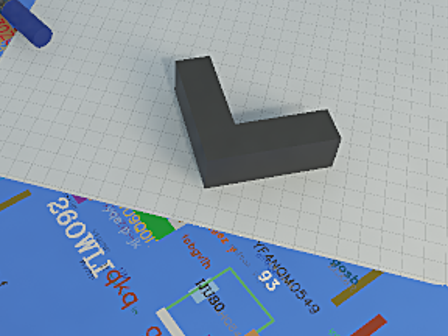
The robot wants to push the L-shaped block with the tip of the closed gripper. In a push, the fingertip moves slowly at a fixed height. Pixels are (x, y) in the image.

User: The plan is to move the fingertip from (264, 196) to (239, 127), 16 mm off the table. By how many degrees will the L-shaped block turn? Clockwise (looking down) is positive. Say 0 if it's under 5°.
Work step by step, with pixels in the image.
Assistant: In the image, it goes mostly up.
The center of mass is at (238, 130).
The push's line passes through the center of mass.
Pushing up, through the center of mass, slides it with almost no turn.
Answer: 0
